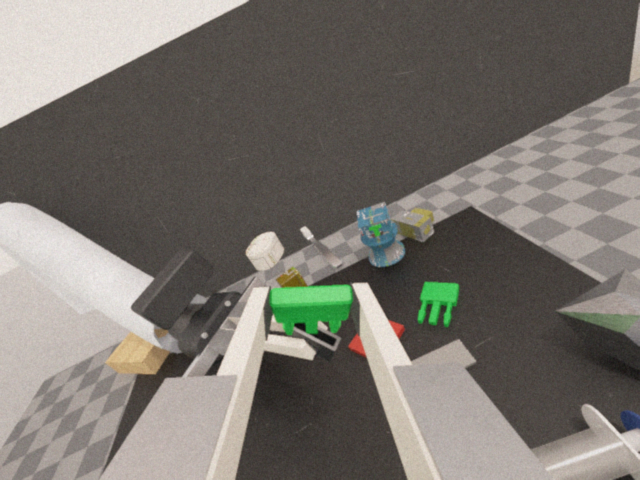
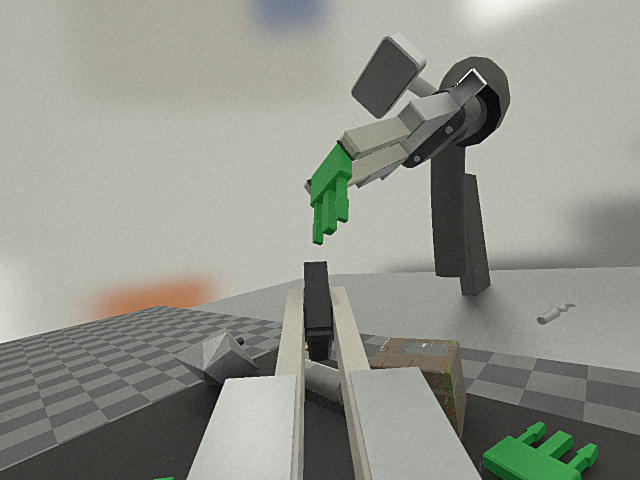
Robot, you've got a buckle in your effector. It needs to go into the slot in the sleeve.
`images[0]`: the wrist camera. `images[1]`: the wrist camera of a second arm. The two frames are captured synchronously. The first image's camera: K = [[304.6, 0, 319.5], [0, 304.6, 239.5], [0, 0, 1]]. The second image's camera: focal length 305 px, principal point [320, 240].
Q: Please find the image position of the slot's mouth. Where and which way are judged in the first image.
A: [313, 331]

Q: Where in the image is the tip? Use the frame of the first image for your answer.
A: [311, 329]

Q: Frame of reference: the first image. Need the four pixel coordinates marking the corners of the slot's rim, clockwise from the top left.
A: [294, 317], [337, 339], [333, 347], [290, 324]

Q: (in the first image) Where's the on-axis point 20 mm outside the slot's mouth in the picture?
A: [316, 319]

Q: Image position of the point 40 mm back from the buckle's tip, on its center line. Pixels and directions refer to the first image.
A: [311, 302]

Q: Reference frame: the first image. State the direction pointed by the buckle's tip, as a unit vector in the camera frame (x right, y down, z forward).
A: [-0.02, 0.53, 0.85]

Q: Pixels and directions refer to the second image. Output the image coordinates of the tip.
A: [329, 232]

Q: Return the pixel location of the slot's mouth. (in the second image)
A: [315, 280]

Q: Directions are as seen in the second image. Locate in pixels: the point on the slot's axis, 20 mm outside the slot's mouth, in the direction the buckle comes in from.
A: [313, 242]

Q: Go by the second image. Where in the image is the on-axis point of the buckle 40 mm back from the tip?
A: [330, 171]

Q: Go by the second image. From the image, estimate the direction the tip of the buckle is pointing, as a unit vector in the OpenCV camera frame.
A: [-0.03, 0.85, -0.53]

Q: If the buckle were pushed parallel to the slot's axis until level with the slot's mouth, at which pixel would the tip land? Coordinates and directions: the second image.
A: [333, 280]

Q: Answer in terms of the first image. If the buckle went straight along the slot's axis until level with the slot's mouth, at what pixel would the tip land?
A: [309, 343]

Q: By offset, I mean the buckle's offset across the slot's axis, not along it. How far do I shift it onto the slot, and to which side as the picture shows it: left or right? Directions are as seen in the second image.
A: 7.7 mm to the left

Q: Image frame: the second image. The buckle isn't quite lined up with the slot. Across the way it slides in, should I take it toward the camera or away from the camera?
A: toward

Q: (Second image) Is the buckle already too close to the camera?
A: No

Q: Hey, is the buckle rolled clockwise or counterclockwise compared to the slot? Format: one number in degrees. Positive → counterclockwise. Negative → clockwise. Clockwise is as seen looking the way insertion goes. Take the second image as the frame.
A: 29

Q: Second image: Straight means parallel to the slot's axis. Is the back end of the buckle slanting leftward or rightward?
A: It slants rightward.

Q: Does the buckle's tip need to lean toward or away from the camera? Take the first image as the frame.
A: It needs to lean toward the camera.

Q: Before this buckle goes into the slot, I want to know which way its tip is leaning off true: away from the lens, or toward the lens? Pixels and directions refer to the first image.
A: Away from the lens

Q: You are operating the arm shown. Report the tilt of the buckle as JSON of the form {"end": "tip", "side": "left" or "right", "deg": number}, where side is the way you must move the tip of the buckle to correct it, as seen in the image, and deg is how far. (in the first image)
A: {"end": "tip", "side": "left", "deg": 3}

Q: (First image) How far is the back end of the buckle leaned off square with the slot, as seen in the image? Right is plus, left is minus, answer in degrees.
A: -3°
